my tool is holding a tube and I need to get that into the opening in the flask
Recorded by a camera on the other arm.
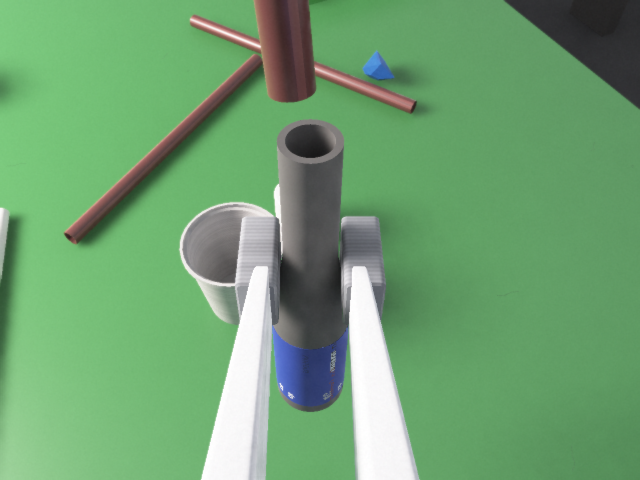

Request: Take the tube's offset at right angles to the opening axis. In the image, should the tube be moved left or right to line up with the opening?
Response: Right
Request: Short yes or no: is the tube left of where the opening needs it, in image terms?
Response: Yes
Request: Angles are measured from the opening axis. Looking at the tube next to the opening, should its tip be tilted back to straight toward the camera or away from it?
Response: Its tip should be tilted back away from the camera.
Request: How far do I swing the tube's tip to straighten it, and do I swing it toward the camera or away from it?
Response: 7°, away from the camera
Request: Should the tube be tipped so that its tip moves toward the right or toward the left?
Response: Its tip should move toward the left.
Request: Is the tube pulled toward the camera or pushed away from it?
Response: pulled
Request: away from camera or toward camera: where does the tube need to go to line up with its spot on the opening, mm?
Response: away from camera, 1 mm
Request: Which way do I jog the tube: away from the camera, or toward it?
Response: away
